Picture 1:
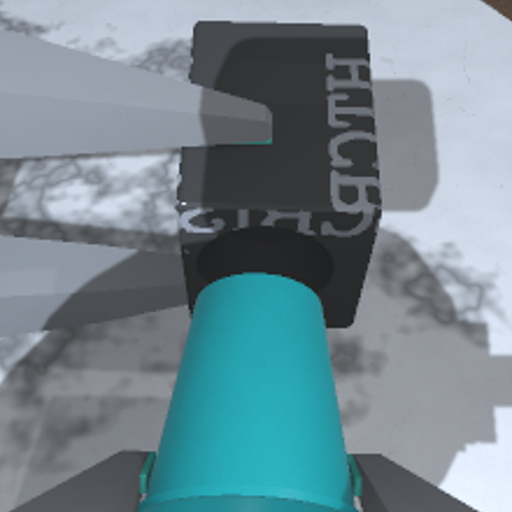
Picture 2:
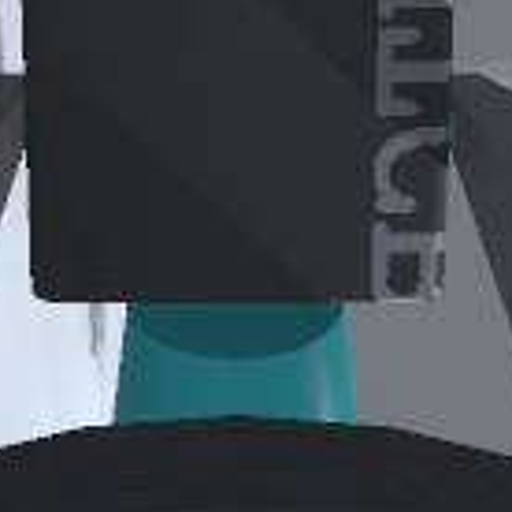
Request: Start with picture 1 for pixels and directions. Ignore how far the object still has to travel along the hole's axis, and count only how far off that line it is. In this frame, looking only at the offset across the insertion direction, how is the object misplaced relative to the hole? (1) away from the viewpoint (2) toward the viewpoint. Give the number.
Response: 1
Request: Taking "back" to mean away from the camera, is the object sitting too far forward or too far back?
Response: too far back
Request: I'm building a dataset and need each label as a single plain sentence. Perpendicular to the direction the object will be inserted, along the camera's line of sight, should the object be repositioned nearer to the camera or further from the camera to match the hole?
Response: It should be repositioned nearer to the camera.
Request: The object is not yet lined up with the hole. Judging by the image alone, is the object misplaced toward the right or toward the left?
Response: Toward the left
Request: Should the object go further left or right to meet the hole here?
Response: right
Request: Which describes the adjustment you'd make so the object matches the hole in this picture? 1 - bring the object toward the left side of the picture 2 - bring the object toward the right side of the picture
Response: 2
